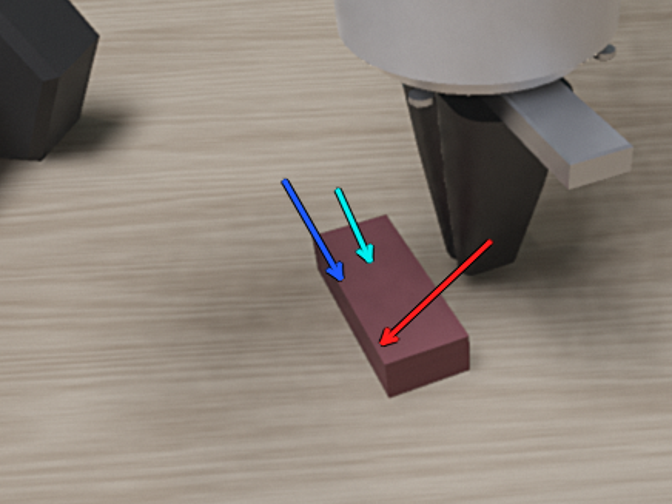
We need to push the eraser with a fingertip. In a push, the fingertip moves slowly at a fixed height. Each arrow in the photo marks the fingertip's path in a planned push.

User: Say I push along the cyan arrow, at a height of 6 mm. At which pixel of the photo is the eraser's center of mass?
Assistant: [387, 300]

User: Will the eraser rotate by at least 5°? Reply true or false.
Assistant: false
